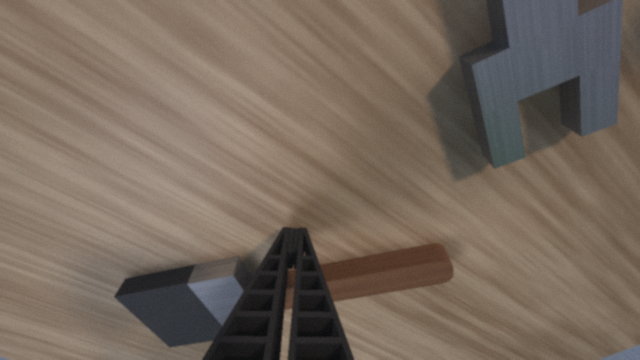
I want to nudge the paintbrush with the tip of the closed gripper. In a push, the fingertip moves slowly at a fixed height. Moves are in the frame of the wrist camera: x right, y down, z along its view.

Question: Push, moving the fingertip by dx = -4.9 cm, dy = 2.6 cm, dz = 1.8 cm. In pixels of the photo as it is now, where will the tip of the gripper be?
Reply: (208, 278)

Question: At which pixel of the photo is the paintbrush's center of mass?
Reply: (251, 296)

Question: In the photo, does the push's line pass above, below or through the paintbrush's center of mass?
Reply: Above it

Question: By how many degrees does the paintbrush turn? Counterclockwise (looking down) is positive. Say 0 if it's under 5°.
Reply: 15
